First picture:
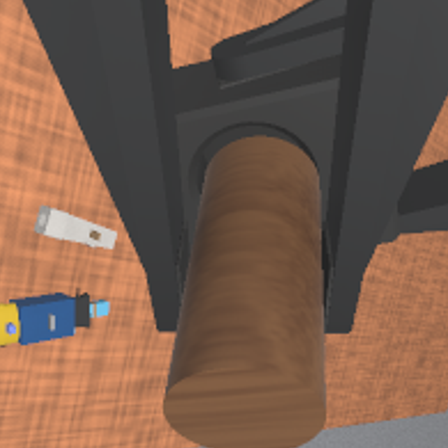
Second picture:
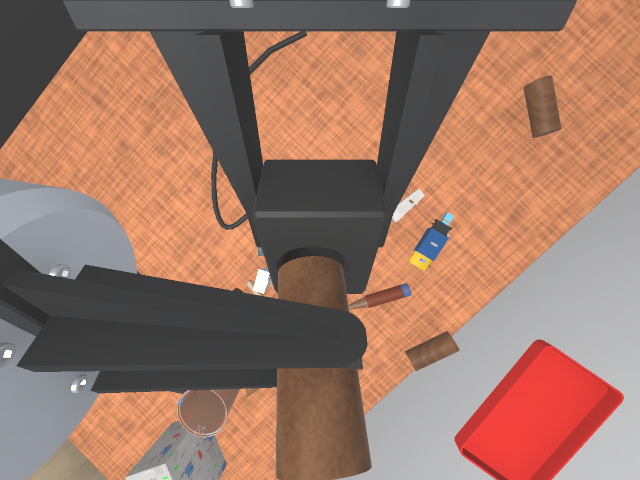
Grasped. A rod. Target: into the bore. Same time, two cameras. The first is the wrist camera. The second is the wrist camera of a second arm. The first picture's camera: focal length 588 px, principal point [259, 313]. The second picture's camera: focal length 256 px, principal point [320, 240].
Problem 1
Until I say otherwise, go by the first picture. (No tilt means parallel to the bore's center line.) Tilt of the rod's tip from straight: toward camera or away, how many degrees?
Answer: Toward, 5°
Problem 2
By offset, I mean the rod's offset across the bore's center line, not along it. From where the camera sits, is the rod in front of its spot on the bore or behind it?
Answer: in front
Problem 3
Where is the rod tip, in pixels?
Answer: [261, 186]
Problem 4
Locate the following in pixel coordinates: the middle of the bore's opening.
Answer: [253, 183]
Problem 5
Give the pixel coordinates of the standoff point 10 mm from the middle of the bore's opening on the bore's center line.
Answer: [253, 208]
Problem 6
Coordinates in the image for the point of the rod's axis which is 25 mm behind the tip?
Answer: [255, 265]
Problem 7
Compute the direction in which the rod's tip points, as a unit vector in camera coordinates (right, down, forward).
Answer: [0.05, -0.75, 0.66]
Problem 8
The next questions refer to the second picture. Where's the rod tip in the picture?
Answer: [310, 272]
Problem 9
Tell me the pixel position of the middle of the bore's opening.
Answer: [313, 268]
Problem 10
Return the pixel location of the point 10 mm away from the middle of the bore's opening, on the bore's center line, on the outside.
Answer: [312, 290]
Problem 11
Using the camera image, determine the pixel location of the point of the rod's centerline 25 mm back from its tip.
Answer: [315, 338]
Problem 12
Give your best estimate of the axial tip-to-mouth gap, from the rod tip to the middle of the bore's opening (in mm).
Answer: 3.4
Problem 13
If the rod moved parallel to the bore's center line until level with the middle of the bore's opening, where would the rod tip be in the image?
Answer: [311, 265]
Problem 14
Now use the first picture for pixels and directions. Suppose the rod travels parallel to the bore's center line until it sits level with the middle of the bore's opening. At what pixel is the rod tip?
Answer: [261, 179]
